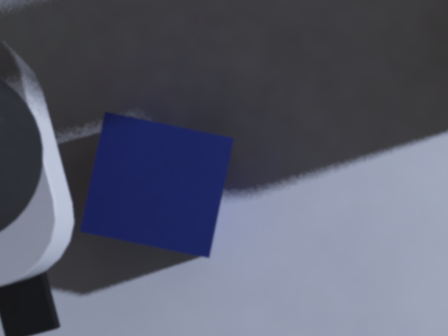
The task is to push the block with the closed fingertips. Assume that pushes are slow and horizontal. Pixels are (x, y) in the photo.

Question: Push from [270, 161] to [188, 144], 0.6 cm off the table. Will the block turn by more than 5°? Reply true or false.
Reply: true
